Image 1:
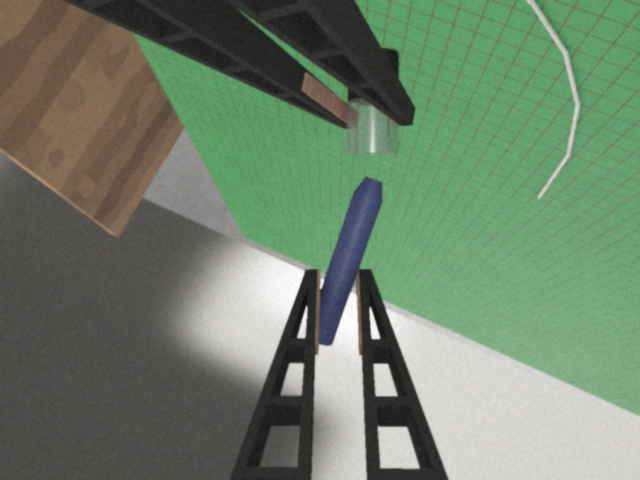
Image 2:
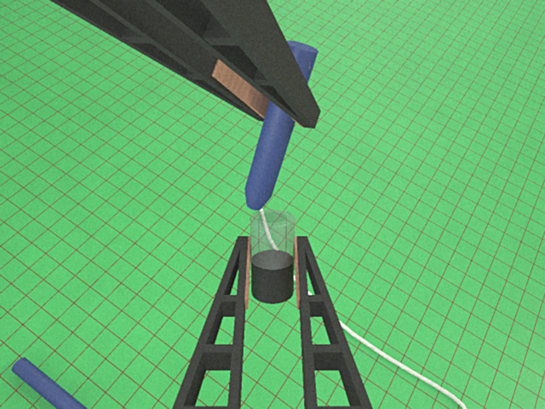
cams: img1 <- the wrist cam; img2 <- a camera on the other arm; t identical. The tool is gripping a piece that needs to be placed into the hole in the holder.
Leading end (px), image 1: [373, 179]
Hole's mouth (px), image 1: [372, 154]
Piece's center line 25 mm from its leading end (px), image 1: [346, 260]
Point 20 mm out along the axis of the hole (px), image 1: [372, 220]
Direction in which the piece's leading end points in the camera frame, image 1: [0.31, -0.94, -0.17]
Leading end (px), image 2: [254, 205]
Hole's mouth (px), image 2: [272, 217]
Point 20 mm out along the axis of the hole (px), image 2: [272, 159]
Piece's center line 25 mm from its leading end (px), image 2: [275, 134]
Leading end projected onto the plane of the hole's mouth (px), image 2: [254, 227]
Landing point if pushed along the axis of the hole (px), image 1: [374, 153]
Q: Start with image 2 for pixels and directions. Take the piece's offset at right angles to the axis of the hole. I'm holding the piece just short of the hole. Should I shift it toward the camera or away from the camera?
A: I should shift it away from the camera.
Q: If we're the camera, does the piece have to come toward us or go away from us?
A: away from us
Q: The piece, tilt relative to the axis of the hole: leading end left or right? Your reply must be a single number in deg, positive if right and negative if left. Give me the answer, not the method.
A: -15
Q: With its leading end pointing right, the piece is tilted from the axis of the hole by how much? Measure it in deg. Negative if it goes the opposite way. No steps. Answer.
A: -15
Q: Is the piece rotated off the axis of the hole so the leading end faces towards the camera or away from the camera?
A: Away
